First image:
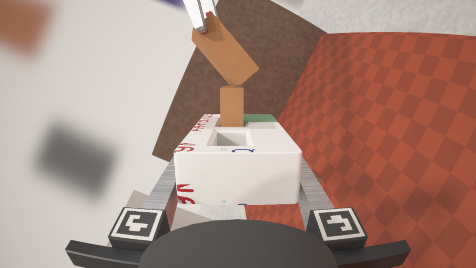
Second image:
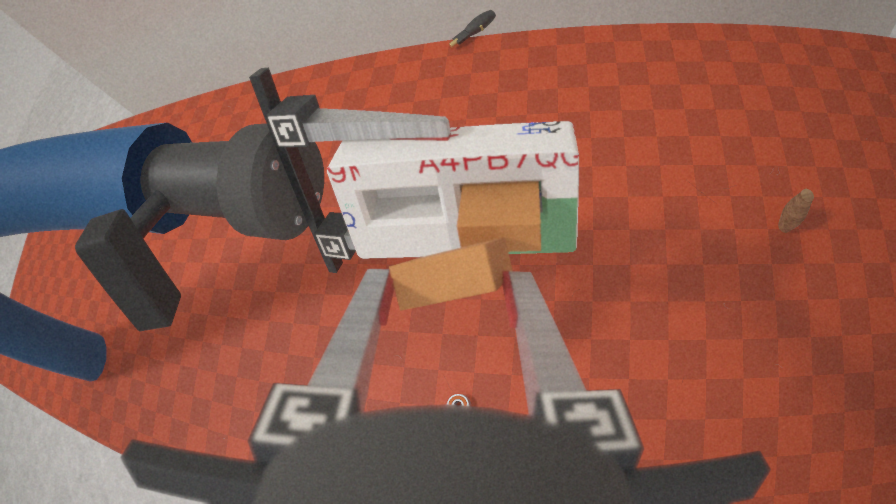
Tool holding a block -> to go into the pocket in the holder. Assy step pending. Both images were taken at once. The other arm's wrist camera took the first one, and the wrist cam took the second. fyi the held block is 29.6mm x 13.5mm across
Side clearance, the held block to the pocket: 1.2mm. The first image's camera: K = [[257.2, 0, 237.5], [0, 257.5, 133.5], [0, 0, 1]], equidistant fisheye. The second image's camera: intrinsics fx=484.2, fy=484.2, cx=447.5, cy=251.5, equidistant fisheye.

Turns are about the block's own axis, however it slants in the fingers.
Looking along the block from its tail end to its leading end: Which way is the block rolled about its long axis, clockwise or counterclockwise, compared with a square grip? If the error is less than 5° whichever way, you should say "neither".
Counterclockwise
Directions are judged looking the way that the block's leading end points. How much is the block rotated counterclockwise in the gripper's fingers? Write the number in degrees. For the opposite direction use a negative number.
+15
